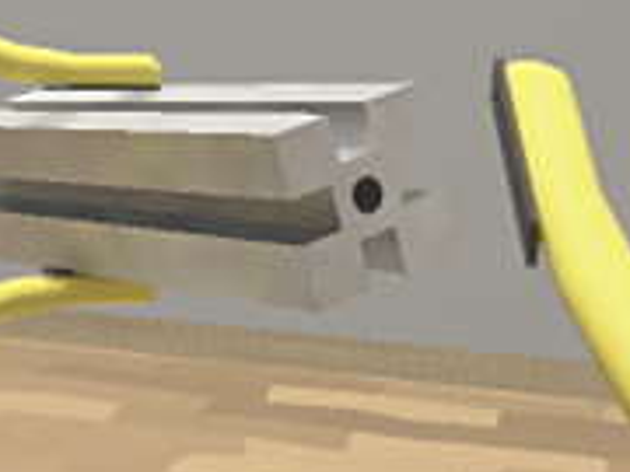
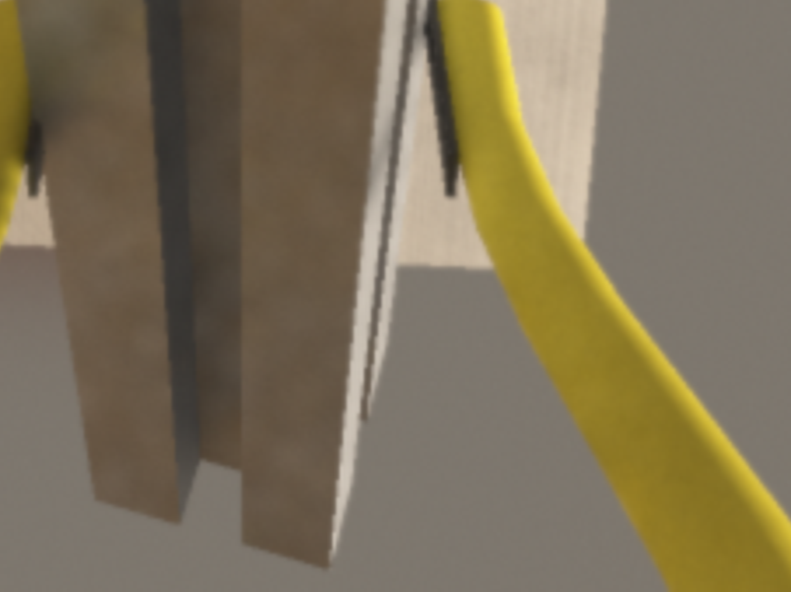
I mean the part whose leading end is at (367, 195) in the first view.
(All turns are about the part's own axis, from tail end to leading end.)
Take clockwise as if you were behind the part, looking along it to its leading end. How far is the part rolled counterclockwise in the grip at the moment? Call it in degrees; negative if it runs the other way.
-16

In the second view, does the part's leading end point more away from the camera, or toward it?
away

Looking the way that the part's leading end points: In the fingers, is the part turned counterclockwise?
no
